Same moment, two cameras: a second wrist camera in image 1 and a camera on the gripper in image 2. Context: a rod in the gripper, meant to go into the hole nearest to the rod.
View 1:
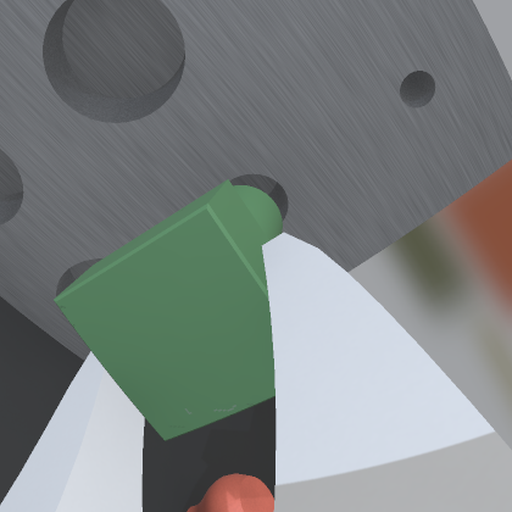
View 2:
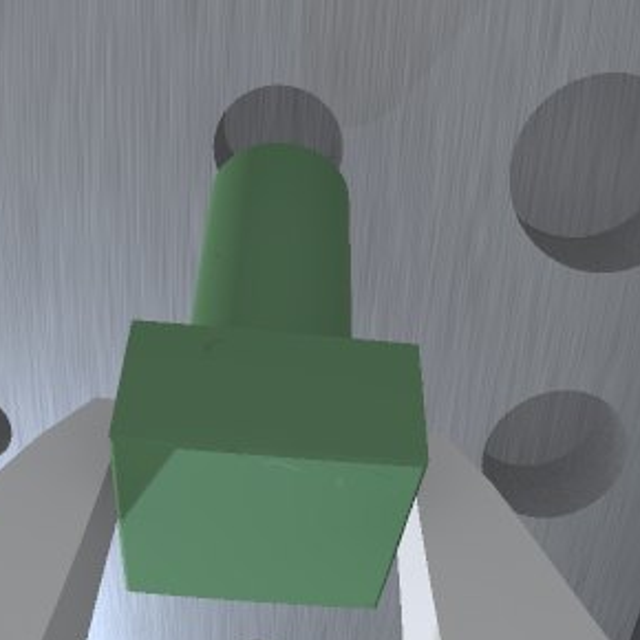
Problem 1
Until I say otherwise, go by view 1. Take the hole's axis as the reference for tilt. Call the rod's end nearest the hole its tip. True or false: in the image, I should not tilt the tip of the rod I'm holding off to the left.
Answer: False
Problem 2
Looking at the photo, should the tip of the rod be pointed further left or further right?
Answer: It should be pointed further left.
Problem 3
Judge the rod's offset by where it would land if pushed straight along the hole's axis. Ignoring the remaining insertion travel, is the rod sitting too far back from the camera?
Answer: No.
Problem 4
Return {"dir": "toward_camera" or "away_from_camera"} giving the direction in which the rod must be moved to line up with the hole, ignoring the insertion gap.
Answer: {"dir": "away_from_camera"}
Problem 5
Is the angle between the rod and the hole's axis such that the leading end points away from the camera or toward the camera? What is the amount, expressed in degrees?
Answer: 18° away
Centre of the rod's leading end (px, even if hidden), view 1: [242, 222]
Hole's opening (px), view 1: [251, 207]
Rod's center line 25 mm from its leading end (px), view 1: [227, 253]
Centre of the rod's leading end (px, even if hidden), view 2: [280, 192]
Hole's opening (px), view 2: [278, 148]
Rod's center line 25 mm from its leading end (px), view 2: [273, 295]
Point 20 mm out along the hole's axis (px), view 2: [274, 177]
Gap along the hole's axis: 12.8 mm
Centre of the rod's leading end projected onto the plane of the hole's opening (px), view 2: [282, 172]
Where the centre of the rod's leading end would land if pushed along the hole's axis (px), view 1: [239, 199]
